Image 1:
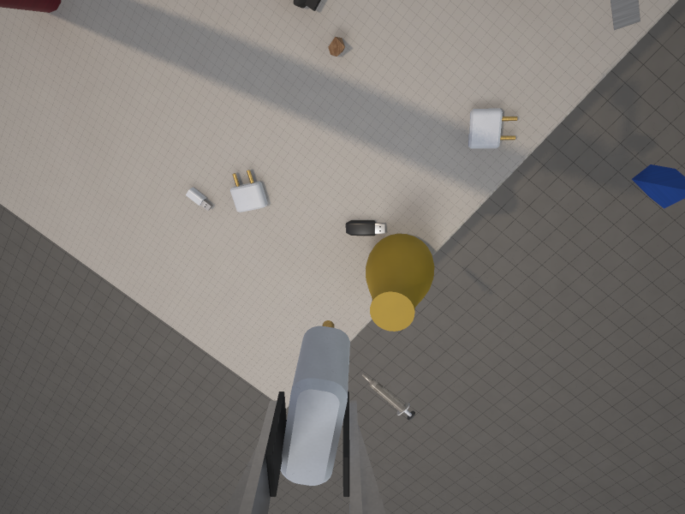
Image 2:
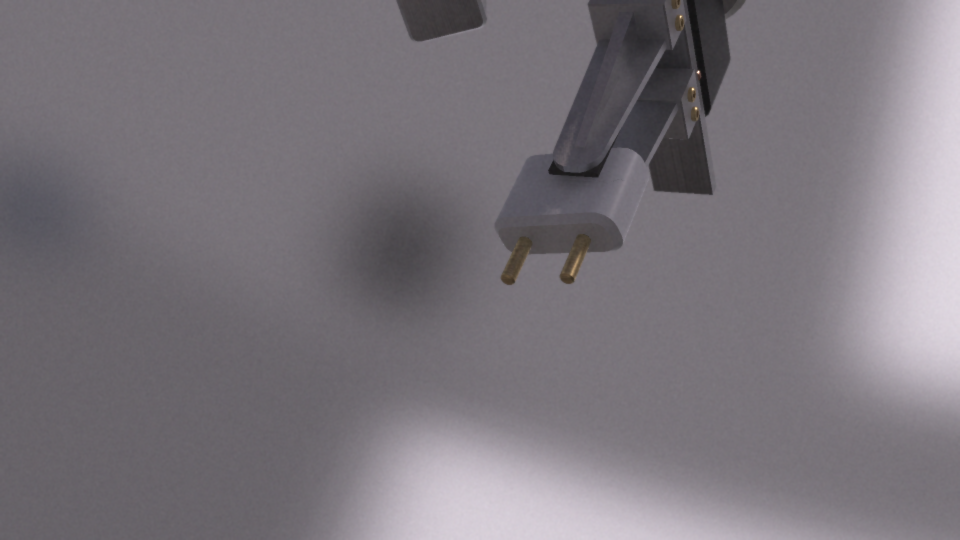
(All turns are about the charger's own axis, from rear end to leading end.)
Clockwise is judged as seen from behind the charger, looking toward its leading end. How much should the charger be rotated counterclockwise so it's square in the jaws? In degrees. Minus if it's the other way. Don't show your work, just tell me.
9.7
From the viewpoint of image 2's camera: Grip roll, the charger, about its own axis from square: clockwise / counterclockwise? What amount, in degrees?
counterclockwise, 9.7°
